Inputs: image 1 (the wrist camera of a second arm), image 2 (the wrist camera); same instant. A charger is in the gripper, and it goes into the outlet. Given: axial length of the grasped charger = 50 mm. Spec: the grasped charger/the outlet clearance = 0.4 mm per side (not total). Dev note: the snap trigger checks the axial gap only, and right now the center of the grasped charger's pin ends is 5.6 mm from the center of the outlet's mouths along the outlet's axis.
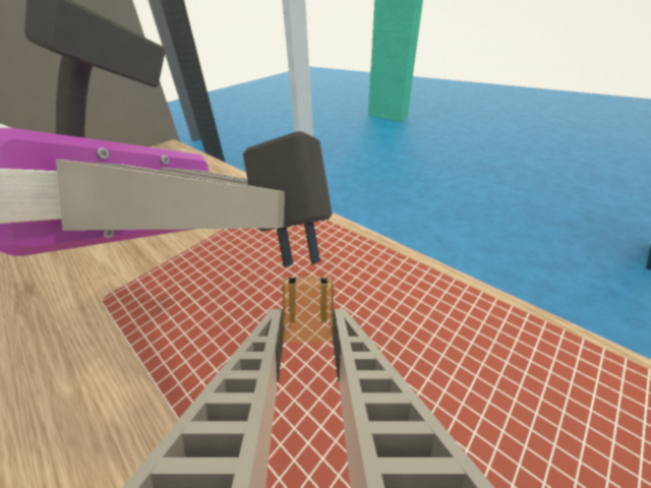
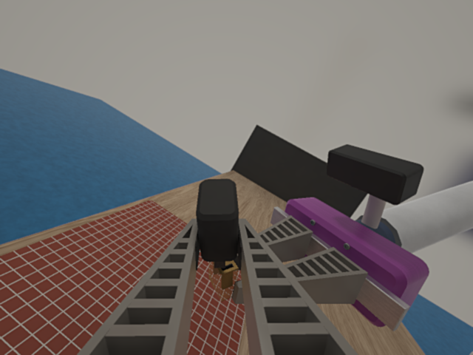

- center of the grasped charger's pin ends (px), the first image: (302, 265)
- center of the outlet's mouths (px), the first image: (308, 280)
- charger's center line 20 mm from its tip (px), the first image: (293, 216)
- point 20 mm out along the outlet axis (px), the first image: (308, 230)
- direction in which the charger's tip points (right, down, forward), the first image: [0.17, 0.98, 0.04]
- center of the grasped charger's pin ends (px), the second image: (219, 257)
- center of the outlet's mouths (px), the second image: (222, 259)
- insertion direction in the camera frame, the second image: [-0.01, 0.92, 0.39]
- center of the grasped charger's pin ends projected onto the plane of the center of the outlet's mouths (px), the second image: (219, 264)
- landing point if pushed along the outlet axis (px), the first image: (302, 278)
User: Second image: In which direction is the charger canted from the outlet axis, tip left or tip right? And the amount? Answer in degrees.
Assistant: right, 1°
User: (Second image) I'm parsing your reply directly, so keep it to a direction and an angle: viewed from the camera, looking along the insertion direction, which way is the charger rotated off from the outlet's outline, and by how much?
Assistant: clockwise 25°
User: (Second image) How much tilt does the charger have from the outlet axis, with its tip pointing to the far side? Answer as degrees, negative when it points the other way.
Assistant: 12
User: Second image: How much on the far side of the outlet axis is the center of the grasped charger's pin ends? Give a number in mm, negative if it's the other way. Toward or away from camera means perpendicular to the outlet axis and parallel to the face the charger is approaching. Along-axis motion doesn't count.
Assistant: -3.6
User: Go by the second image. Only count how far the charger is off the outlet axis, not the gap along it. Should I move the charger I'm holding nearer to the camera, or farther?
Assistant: I should move it farther.
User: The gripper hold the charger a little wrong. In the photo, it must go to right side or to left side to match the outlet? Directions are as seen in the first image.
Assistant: Right side
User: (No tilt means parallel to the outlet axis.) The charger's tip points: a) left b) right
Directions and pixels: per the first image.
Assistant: b
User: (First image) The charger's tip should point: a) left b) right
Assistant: a
